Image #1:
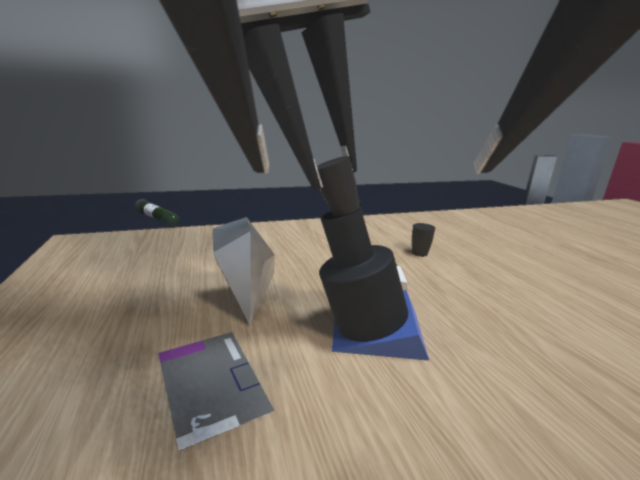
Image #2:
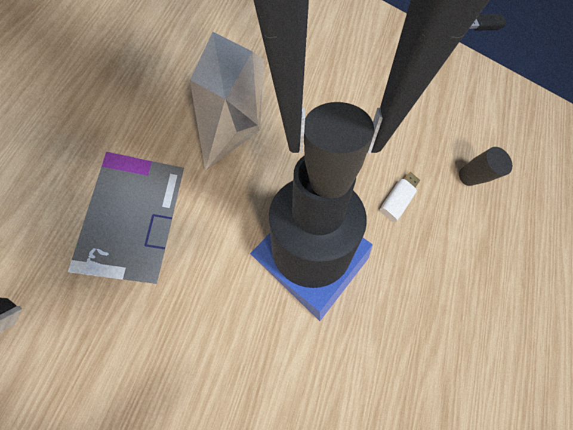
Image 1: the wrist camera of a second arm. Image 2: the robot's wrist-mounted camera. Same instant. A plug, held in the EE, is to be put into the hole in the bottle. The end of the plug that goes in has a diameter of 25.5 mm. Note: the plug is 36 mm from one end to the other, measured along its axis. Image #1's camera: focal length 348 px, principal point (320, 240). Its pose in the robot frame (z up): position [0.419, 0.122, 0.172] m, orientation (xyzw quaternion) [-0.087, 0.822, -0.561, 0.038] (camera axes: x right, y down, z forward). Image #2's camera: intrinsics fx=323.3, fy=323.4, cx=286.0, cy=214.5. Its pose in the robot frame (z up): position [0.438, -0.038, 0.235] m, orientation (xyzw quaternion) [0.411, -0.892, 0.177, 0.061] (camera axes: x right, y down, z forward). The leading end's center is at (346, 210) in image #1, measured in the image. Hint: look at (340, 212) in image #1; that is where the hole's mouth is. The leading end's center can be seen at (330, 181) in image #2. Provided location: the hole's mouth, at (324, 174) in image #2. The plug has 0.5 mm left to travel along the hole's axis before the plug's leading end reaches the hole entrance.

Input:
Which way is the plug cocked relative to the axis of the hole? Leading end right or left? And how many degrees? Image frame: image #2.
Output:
right, 2°
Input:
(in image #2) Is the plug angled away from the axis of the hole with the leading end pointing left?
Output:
no
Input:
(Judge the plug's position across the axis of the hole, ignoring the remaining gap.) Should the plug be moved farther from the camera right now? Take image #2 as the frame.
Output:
Yes
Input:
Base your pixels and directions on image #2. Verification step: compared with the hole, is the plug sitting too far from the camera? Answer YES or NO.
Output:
NO
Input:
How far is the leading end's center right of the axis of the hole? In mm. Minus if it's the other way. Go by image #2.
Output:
3.3
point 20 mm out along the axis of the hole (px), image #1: (332, 186)
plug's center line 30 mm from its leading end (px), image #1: (333, 171)
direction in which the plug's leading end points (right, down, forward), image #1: [0.33, 0.89, 0.32]
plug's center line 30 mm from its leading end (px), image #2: (336, 137)
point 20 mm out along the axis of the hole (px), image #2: (329, 147)
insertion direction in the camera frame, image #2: [0.00, 0.48, 0.88]
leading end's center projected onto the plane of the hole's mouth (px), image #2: (330, 182)
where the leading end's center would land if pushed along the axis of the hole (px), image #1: (346, 211)
